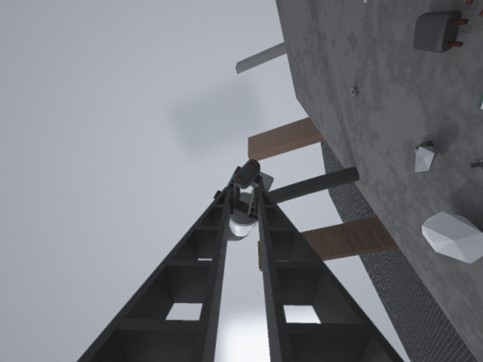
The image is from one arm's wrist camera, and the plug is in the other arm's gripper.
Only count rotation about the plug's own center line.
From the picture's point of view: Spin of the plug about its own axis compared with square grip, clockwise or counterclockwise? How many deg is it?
clockwise, 17.9°
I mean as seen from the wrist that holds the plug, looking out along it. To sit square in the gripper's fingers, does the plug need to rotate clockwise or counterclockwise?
clockwise
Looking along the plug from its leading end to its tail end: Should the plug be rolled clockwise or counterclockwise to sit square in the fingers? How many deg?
counterclockwise, 17.9°
